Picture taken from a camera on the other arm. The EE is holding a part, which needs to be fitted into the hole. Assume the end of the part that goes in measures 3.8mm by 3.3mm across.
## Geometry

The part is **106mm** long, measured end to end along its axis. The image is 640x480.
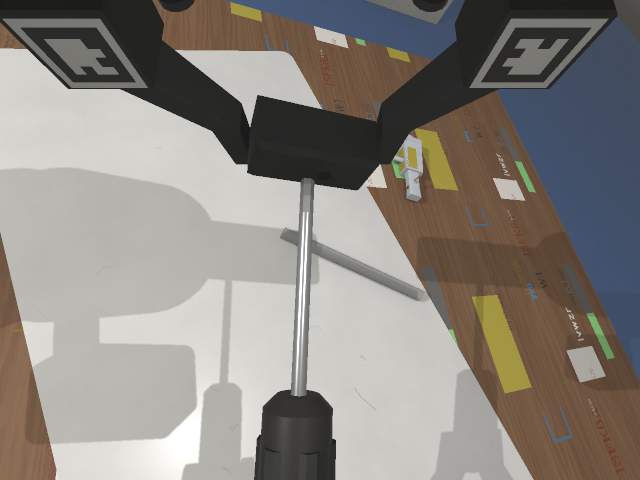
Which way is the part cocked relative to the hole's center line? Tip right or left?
Right

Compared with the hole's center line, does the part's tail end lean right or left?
Left

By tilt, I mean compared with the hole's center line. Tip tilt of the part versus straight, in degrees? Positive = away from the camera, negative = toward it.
-10°

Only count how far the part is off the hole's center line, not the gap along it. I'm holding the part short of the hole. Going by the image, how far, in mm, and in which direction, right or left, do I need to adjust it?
4.7 mm, right

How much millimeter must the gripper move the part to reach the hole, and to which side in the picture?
4.7 mm to the right

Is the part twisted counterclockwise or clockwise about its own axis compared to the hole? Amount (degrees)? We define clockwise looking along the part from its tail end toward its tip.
Unclear from this view: probably between 4° clockwise and 28° counterclockwise. I'd look again from closer, or from another side.
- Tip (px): [307, 179]
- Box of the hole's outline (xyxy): [316, 172, 331, 181]
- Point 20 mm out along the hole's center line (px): [327, 241]
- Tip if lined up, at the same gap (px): [324, 181]
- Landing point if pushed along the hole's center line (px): [307, 175]
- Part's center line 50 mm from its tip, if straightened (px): [314, 370]
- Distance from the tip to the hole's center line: 4.9 mm
